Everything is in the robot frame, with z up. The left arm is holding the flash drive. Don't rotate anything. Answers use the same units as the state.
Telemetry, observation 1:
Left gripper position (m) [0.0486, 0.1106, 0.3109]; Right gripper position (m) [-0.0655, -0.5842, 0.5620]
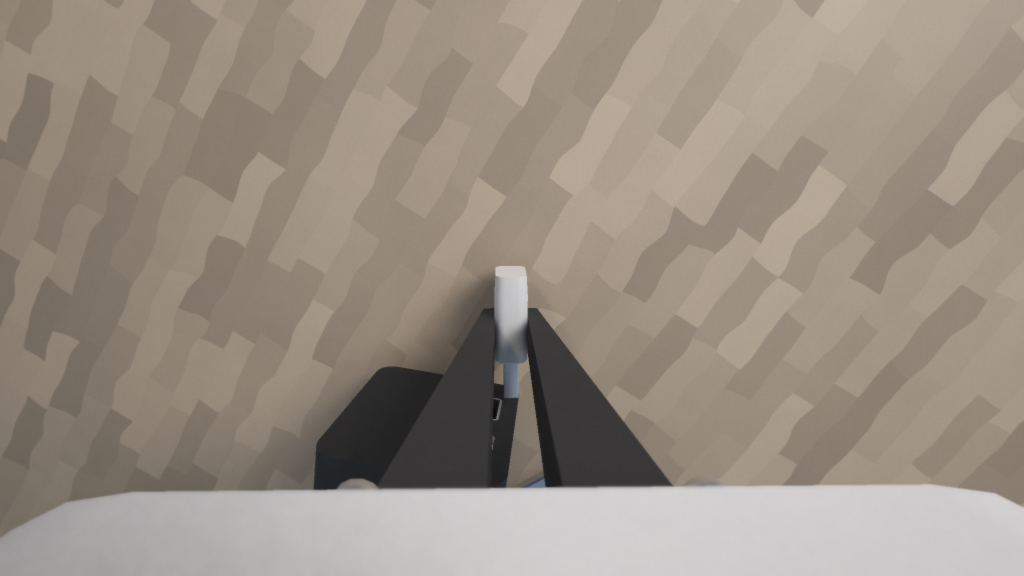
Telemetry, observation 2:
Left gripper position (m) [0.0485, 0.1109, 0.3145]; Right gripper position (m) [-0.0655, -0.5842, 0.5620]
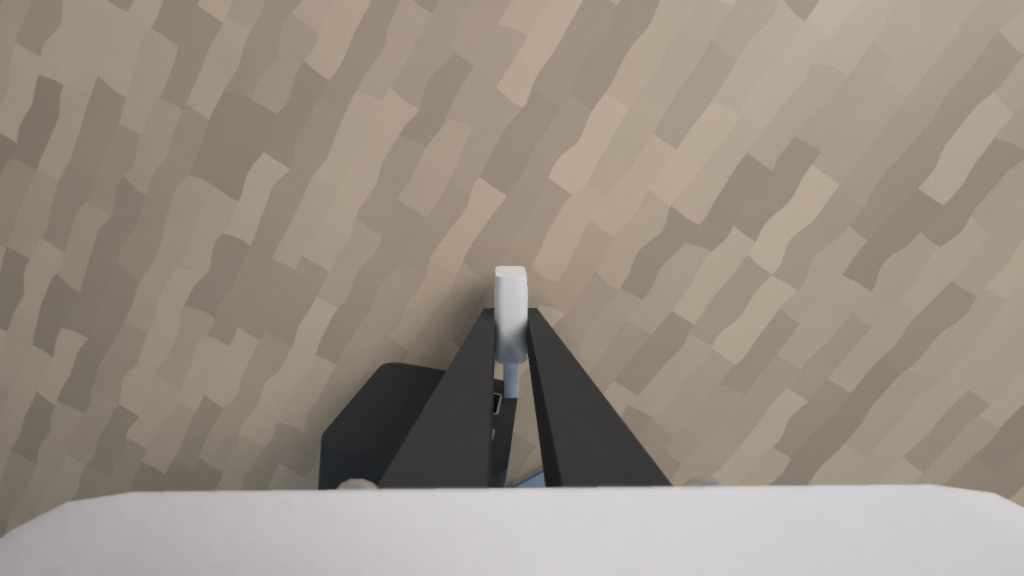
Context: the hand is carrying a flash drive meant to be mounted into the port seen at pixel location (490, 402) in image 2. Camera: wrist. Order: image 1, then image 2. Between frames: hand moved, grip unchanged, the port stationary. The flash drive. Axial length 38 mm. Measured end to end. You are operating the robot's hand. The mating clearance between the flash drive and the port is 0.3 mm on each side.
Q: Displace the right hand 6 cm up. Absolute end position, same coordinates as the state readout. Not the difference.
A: [-0.0655, -0.5842, 0.6220]
